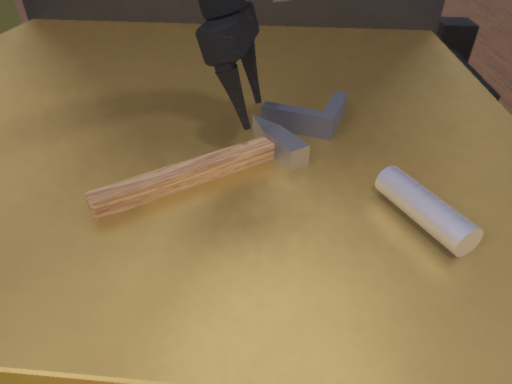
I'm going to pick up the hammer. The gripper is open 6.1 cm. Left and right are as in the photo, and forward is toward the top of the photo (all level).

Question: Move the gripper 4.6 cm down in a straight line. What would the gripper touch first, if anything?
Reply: The hammer
